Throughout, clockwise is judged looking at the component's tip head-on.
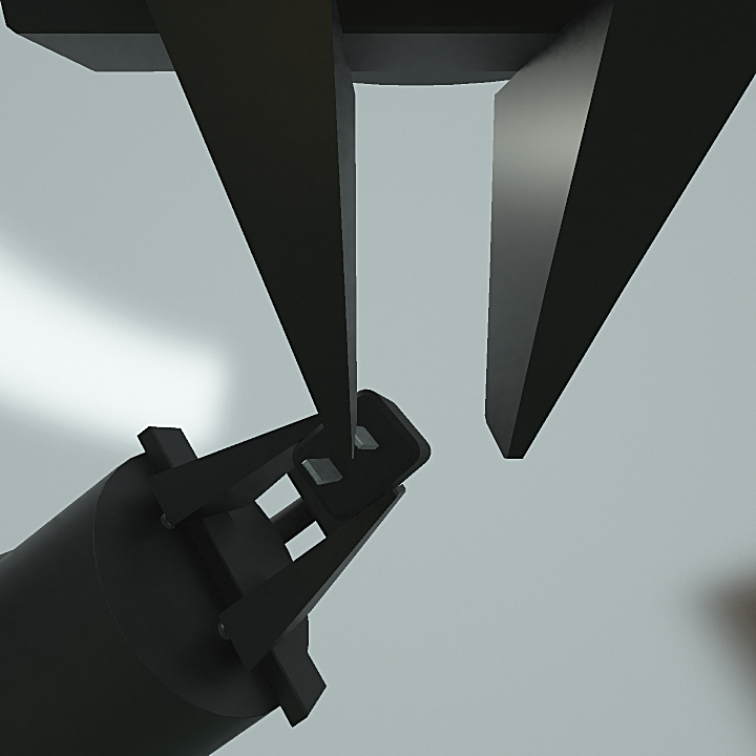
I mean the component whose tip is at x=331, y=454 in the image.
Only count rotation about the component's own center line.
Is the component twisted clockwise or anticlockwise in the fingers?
anticlockwise
